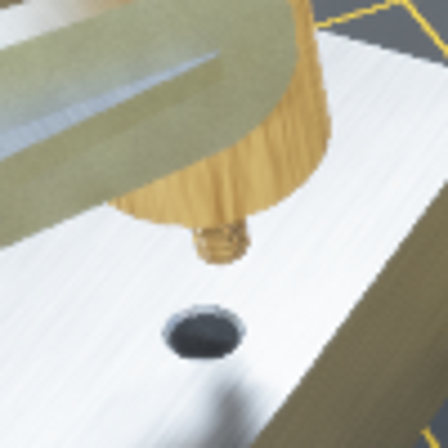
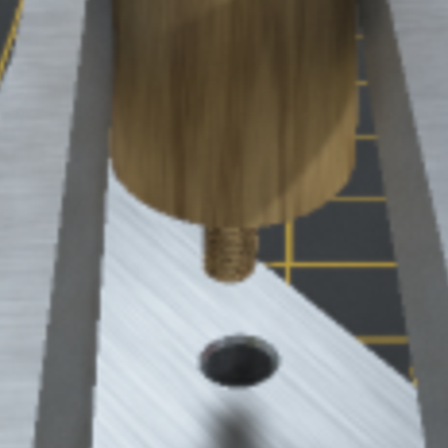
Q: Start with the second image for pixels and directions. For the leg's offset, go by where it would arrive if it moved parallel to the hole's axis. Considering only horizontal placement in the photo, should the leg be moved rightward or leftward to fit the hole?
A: It should be moved rightward.

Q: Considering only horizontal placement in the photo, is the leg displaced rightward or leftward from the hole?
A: It's displaced leftward.

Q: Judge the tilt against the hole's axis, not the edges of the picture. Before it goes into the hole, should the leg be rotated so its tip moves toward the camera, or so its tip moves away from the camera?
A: It should be rotated so its tip moves toward the camera.

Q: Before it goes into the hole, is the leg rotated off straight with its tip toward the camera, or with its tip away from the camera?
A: It's rotated with its tip away from the camera.

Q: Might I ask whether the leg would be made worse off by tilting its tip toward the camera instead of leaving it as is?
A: No

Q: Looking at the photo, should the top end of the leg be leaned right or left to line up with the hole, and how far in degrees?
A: Left, 2°

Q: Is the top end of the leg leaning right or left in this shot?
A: Right.

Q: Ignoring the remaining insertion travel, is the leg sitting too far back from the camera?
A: Yes.
